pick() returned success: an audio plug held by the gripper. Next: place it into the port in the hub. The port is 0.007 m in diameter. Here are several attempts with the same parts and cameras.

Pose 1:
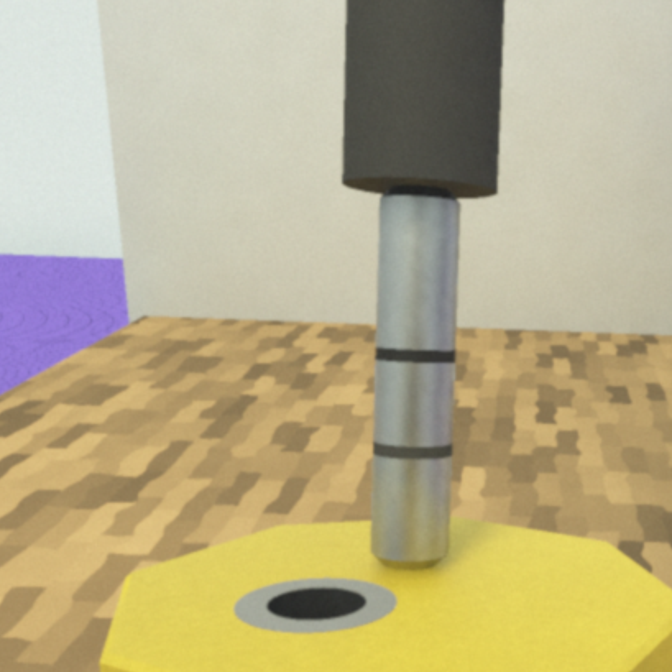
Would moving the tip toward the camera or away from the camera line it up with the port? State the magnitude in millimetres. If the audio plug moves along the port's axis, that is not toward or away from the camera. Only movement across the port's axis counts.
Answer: toward, 8.3 mm
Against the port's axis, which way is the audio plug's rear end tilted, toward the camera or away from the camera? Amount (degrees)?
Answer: away, 3°
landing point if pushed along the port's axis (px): (409, 565)
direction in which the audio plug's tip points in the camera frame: [-0.04, 0.99, 0.10]

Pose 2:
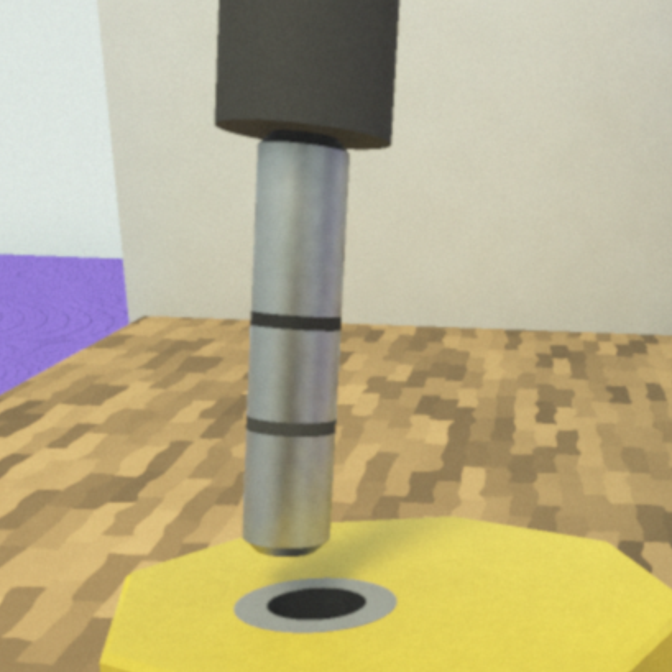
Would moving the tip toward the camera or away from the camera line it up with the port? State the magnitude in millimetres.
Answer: toward, 3.7 mm
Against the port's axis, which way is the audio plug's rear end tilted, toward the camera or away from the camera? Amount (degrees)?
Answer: 0°
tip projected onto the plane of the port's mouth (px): (286, 588)
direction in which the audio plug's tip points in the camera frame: [-0.08, 0.99, 0.13]

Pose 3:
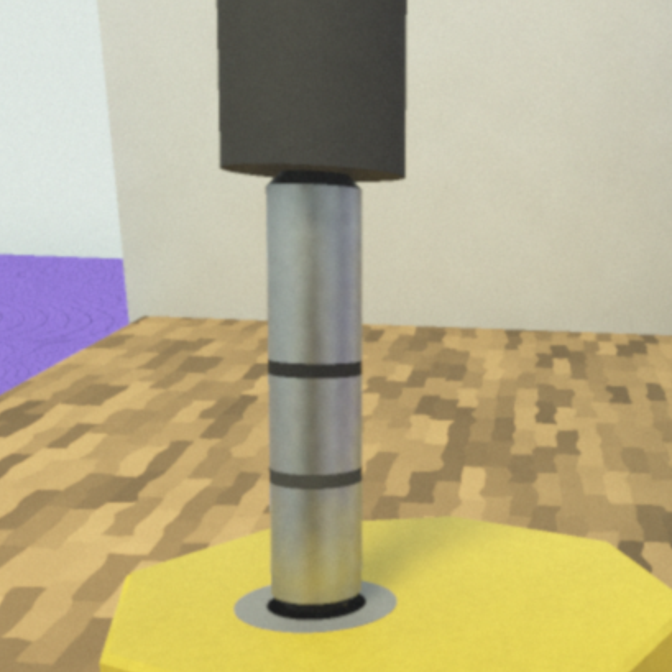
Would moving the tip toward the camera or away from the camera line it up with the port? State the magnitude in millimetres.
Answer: 0.0 mm
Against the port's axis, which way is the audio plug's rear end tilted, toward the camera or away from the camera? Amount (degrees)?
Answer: 0°
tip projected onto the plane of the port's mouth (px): (317, 603)
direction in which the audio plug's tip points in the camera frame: [-0.03, 0.99, 0.15]

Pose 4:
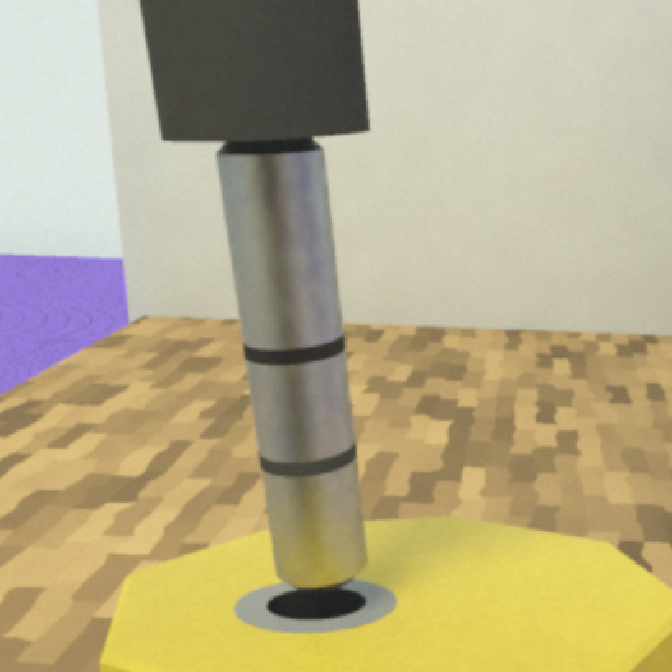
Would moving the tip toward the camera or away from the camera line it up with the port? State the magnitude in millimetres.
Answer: away, 1.1 mm
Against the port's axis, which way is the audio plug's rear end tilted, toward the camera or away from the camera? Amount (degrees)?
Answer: toward, 10°
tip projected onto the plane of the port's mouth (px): (323, 608)
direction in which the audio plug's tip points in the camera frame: [0.03, 0.94, 0.34]

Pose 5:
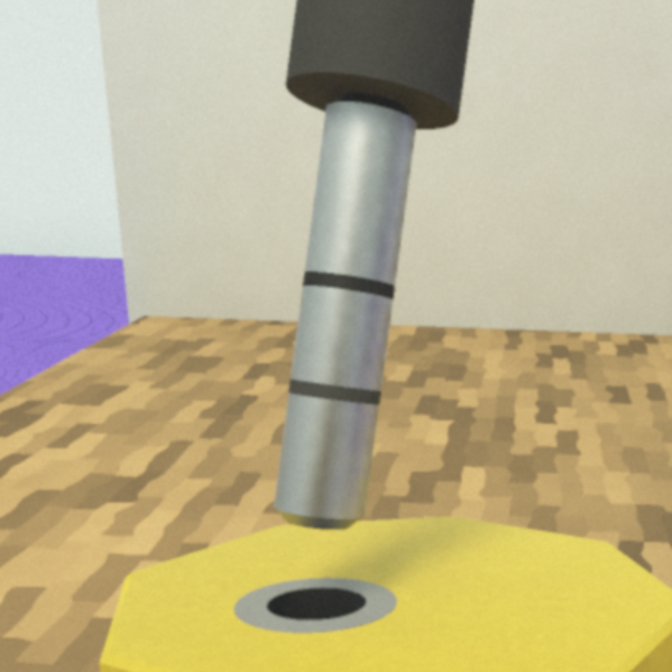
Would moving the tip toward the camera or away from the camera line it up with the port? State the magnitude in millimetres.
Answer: toward, 0.1 mm
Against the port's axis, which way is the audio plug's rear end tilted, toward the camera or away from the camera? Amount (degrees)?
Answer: away, 6°
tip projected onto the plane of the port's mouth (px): (318, 603)
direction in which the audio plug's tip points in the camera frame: [-0.14, 0.99, 0.02]

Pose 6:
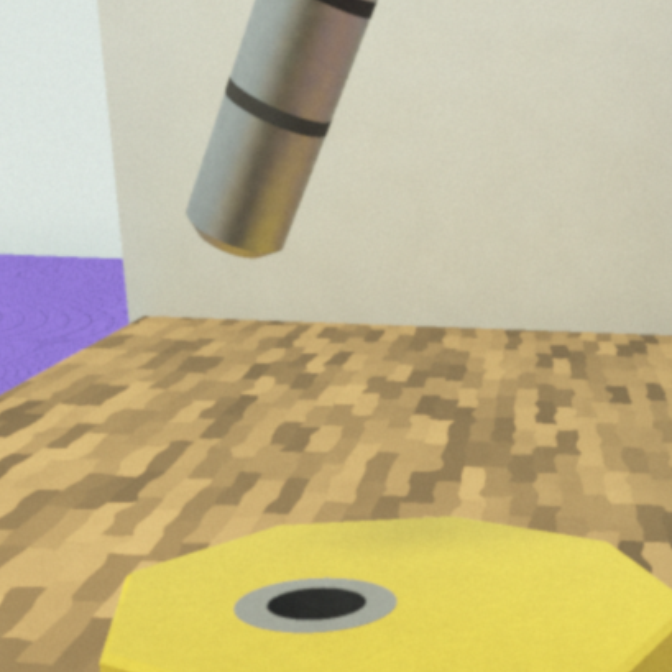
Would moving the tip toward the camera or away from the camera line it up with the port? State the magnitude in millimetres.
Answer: away, 1.4 mm
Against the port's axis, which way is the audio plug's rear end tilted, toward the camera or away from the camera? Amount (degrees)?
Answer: toward, 23°
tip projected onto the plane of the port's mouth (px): (238, 615)
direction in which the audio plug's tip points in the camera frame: [-0.44, 0.80, 0.40]
